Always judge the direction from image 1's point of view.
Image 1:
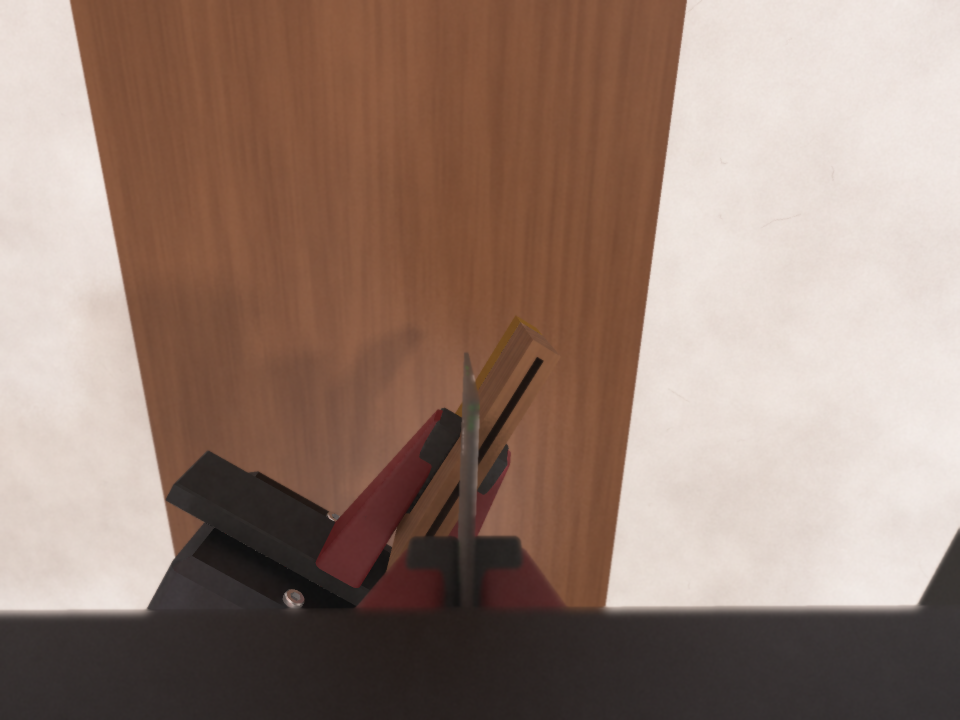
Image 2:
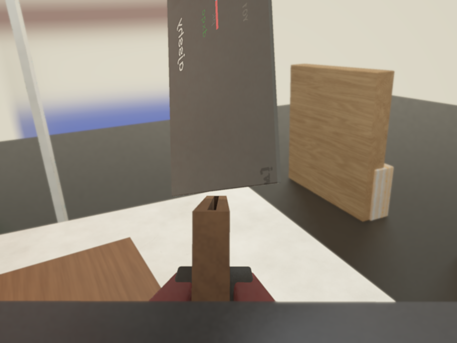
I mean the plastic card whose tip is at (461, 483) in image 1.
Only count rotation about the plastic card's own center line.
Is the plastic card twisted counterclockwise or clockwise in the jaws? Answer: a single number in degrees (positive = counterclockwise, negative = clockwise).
-2
